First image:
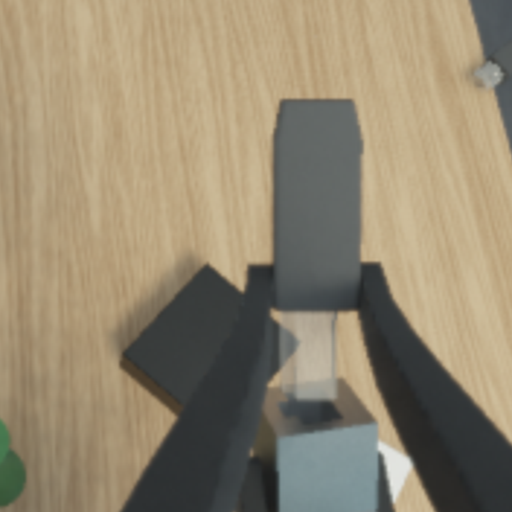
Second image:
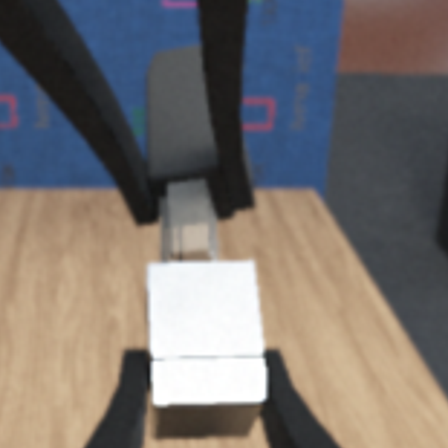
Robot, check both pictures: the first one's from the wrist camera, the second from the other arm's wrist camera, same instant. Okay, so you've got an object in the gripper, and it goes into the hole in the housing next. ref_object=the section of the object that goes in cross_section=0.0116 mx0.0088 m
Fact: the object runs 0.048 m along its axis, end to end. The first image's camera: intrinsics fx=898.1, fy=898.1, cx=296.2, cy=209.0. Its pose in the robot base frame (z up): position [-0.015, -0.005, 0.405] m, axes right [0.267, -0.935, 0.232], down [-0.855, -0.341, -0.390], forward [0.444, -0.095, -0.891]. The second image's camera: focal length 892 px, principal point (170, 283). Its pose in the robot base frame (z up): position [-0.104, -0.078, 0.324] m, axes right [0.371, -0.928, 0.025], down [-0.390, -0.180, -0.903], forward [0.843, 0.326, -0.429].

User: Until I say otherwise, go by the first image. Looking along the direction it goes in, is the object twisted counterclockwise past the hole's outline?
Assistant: No.

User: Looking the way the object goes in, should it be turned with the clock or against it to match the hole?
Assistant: Against it
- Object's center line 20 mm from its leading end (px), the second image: (191, 179)

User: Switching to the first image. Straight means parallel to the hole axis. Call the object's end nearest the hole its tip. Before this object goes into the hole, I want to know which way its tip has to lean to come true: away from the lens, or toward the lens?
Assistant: Away from the lens

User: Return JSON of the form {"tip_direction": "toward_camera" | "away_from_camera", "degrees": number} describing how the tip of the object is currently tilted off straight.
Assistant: {"tip_direction": "toward_camera", "degrees": 6}
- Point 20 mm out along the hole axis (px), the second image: (188, 187)
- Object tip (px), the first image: (313, 387)
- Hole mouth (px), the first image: (312, 405)
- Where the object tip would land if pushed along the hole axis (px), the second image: (196, 287)
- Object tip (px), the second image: (195, 269)
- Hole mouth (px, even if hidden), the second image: (195, 287)

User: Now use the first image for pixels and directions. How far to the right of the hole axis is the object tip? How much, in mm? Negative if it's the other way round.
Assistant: 0.2
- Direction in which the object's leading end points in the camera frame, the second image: [0.02, 0.84, -0.54]
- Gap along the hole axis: 3.3 mm
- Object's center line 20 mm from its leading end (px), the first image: (314, 270)
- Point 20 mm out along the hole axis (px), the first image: (313, 293)
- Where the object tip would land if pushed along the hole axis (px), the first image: (313, 405)
